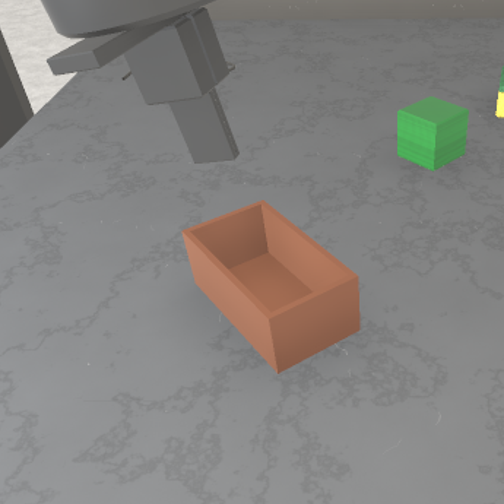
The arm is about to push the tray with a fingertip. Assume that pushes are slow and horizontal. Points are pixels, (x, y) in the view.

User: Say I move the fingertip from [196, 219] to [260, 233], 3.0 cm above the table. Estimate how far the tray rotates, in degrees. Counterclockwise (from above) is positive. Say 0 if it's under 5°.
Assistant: -17
